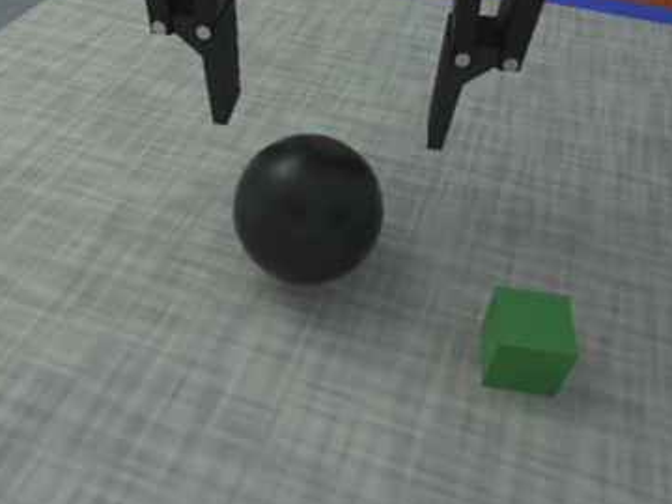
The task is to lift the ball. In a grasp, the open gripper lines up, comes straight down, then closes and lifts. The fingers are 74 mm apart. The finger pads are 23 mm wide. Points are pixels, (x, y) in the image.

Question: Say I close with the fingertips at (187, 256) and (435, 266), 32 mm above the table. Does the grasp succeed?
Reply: No
